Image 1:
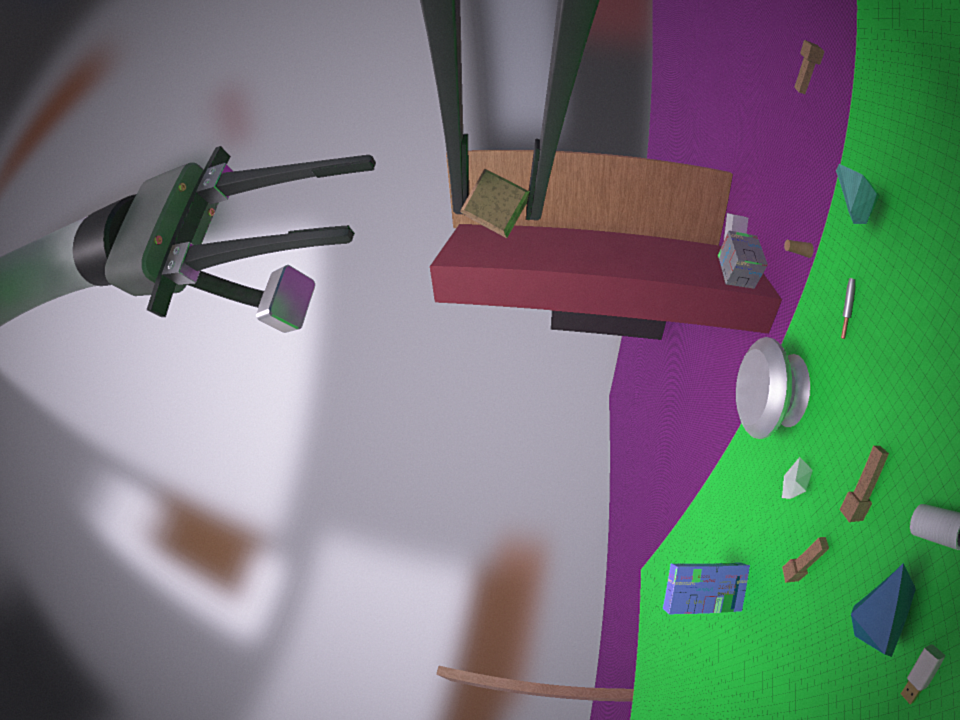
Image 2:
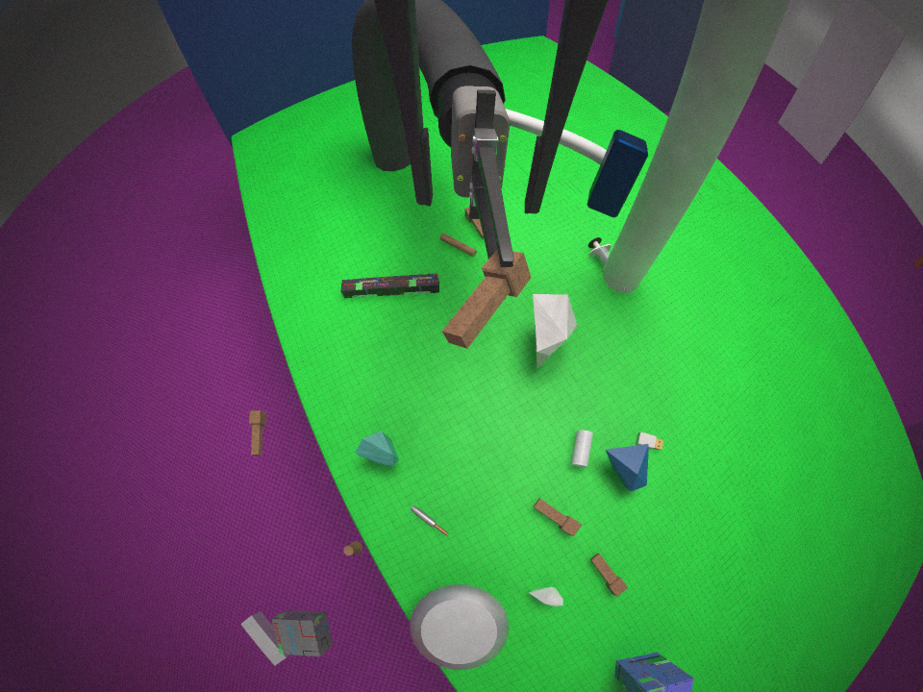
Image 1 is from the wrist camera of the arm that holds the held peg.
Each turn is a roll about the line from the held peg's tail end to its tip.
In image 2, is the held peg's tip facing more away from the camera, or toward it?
Toward
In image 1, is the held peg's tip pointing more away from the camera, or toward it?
Away
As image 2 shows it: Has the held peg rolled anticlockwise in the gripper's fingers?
Yes
